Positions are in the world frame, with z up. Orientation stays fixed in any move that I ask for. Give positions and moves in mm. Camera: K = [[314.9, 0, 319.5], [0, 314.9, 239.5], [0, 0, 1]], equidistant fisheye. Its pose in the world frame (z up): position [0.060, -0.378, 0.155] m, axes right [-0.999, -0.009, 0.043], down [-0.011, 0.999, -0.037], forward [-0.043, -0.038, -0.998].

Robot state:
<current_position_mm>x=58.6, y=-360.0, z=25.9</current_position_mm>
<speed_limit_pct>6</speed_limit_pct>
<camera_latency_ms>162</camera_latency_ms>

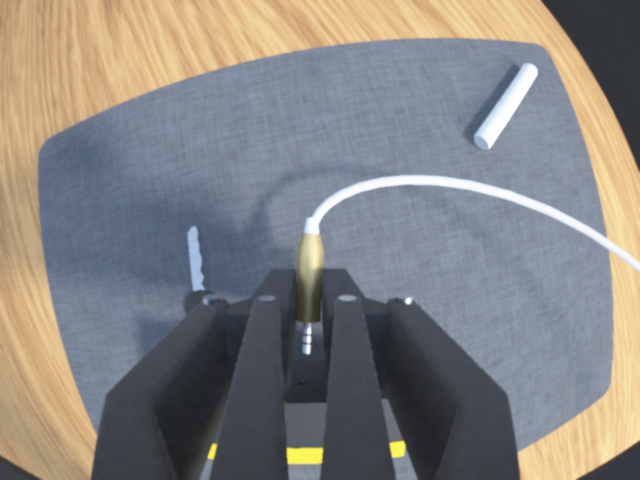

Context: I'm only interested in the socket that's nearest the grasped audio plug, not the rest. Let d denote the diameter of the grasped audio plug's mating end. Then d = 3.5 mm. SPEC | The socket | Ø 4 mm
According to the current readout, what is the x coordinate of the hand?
58.6

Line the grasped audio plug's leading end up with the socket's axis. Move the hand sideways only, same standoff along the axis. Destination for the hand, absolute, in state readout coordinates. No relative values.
x=60.8, y=-360.0, z=31.1

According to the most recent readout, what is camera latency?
162 ms
